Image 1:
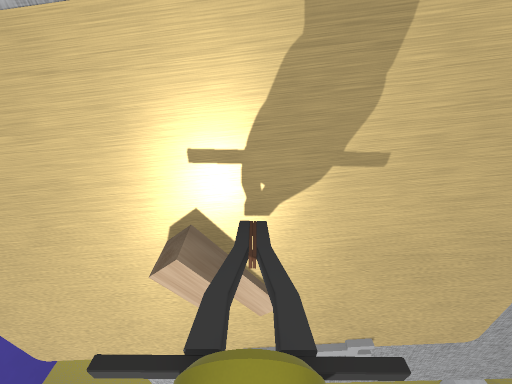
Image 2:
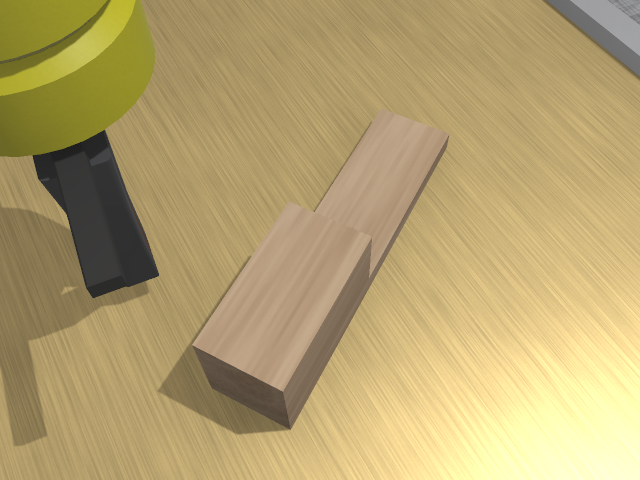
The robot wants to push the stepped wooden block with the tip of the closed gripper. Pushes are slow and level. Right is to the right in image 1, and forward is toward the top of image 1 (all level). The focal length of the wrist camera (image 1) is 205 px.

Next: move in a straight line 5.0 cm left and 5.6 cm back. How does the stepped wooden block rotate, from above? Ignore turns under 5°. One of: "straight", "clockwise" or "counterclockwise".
counterclockwise
